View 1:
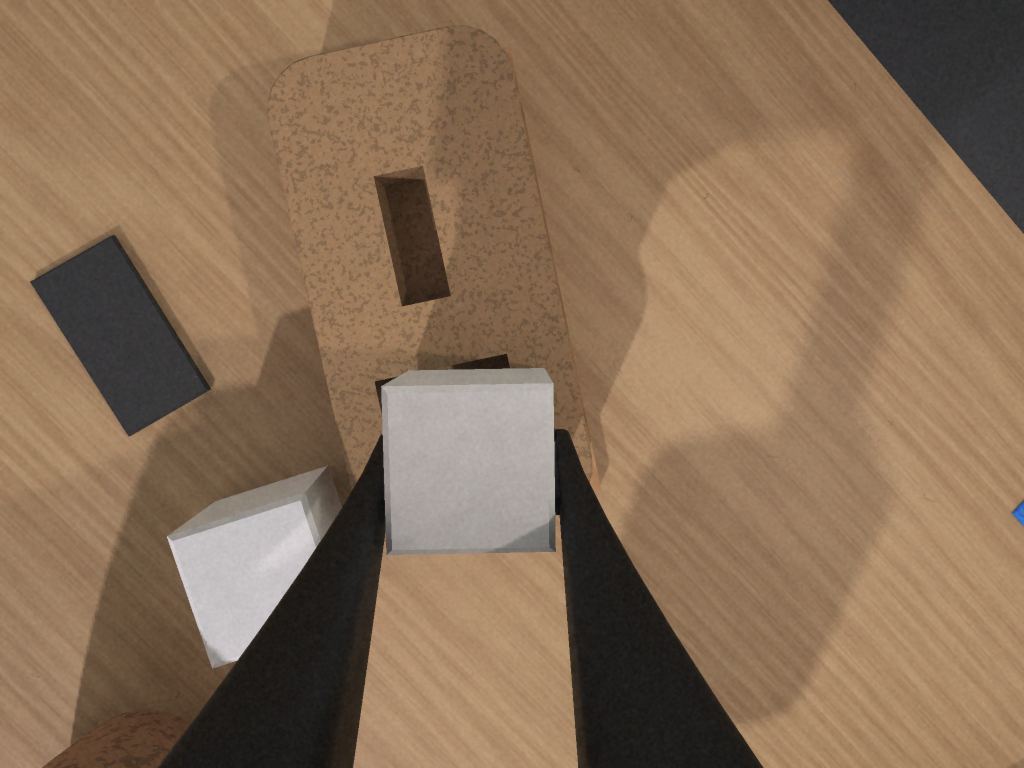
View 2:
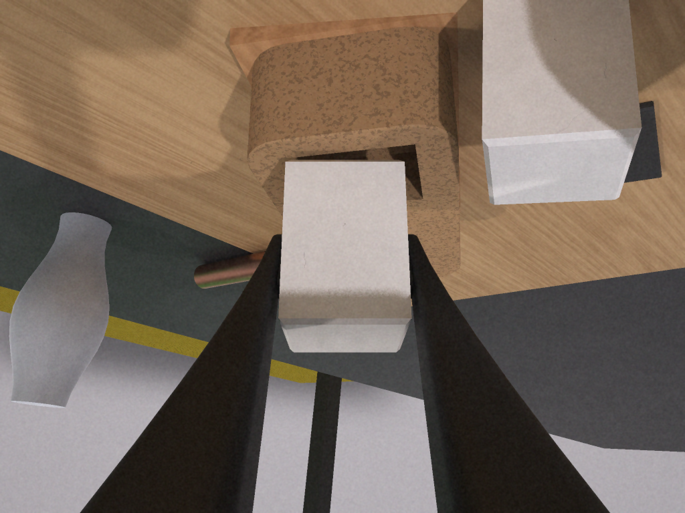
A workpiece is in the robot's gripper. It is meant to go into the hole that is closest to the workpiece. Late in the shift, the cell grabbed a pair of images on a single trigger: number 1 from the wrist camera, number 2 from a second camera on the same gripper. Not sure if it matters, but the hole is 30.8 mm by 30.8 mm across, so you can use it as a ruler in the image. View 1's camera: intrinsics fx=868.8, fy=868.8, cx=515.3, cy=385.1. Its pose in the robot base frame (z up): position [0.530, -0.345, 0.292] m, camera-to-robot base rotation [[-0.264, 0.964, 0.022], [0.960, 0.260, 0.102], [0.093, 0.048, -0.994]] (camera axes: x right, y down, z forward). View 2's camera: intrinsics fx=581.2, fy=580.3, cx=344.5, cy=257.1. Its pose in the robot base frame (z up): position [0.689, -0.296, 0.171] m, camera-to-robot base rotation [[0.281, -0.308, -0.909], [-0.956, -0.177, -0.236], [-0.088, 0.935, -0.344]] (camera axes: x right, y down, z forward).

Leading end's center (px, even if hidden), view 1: (478, 435)
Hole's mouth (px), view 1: (454, 433)
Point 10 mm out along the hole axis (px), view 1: (451, 439)
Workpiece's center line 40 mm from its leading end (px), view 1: (469, 467)
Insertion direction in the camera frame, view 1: [0.00, -0.07, 1.00]
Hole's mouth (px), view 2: (364, 179)
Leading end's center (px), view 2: (345, 186)
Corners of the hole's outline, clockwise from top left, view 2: (296, 157), (415, 144), (423, 199), (322, 208)
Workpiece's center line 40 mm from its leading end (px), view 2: (345, 325)
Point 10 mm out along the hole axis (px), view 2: (365, 211)
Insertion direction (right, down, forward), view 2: [-0.01, -0.93, 0.36]
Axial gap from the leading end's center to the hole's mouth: 2.4 mm
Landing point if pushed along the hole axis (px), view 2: (344, 179)
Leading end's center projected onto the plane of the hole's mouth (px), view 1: (478, 434)
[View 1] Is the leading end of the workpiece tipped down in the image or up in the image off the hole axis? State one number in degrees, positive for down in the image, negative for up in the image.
-1
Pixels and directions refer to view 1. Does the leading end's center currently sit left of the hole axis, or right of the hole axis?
Right
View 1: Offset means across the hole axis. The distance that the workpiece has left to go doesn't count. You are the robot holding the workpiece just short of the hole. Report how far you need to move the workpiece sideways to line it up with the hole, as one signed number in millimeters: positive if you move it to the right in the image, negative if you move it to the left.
-5.4 mm
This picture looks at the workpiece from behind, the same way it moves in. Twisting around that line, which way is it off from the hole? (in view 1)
Clockwise.
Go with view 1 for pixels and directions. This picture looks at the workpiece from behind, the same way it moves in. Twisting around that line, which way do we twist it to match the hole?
Counterclockwise.
